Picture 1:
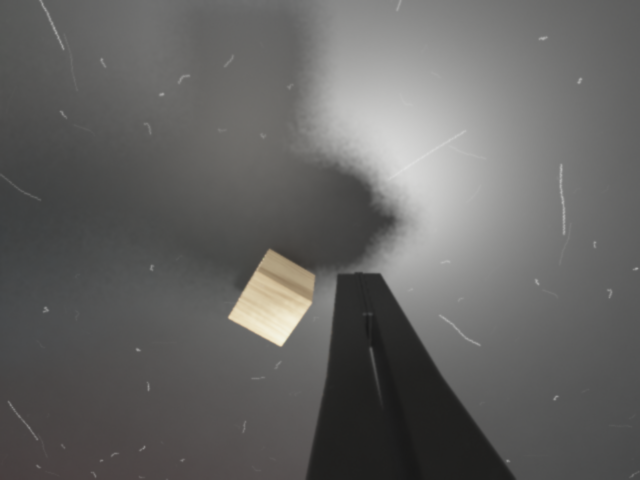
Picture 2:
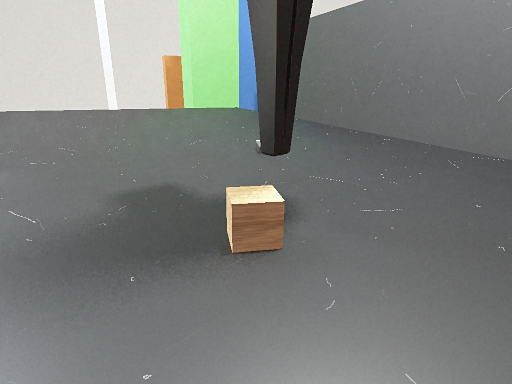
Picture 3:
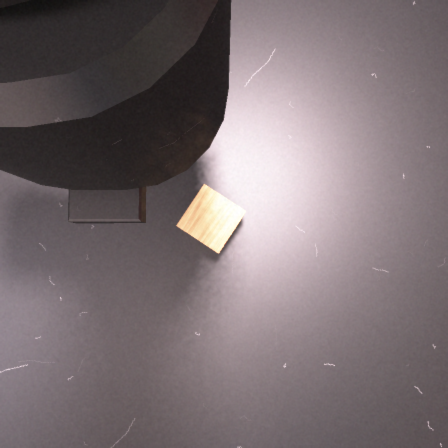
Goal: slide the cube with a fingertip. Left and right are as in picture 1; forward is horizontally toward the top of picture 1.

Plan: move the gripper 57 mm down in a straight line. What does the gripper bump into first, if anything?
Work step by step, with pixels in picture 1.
Path of the gripper's tip: (358, 285) to (349, 238)
Height above the table: 42 mm to -16 mm
After 43 mm, a finger hits the table at (352, 237).
Answer: The table
